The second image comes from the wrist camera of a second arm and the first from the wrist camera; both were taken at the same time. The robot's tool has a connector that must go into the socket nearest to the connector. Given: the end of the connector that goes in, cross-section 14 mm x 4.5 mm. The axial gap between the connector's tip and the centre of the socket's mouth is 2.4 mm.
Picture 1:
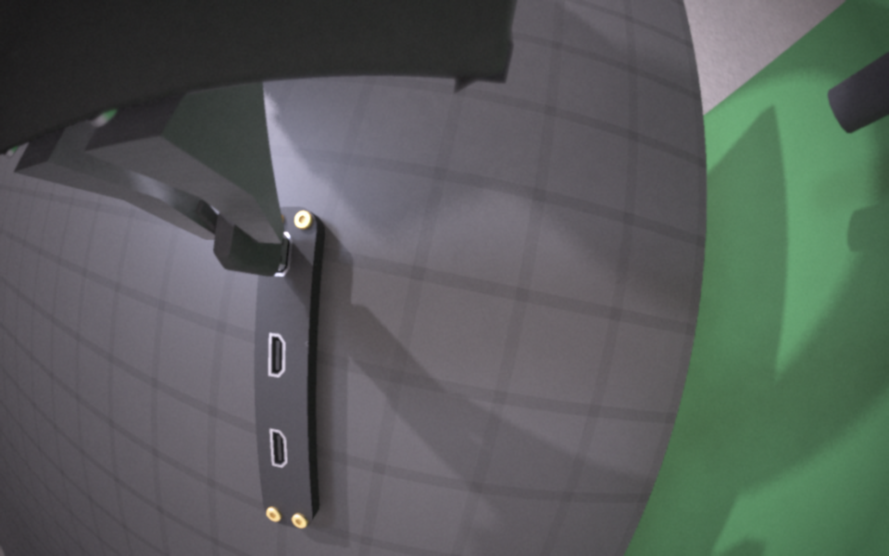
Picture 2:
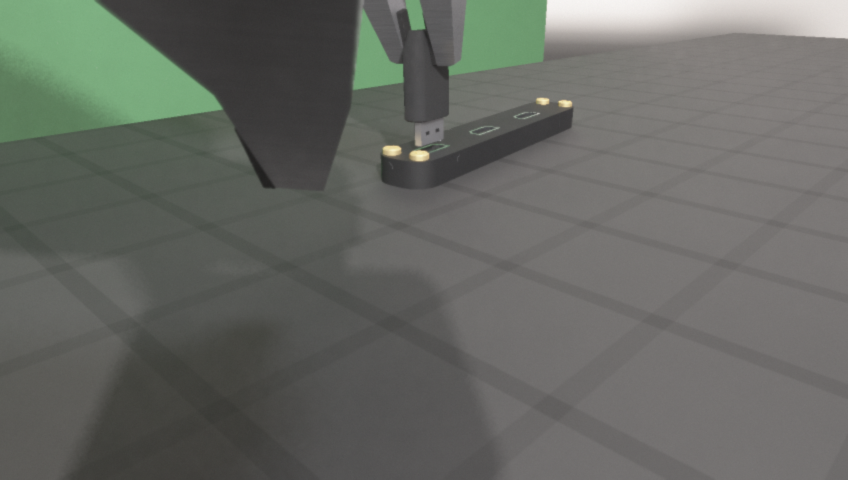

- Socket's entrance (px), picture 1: (282, 254)
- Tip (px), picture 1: (281, 251)
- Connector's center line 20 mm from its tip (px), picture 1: (256, 243)
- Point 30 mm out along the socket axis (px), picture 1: (241, 241)
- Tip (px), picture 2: (427, 142)
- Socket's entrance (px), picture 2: (429, 148)
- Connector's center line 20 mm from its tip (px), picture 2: (426, 87)
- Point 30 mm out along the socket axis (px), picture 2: (430, 65)
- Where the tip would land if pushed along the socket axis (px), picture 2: (427, 149)
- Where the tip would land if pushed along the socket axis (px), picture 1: (284, 252)
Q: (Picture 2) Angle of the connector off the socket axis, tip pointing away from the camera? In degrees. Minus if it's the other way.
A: -1
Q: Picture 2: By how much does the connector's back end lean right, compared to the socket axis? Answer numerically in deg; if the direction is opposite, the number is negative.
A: -1
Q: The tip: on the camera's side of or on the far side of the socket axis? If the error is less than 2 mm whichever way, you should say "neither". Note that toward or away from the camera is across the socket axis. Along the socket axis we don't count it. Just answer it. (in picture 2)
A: neither
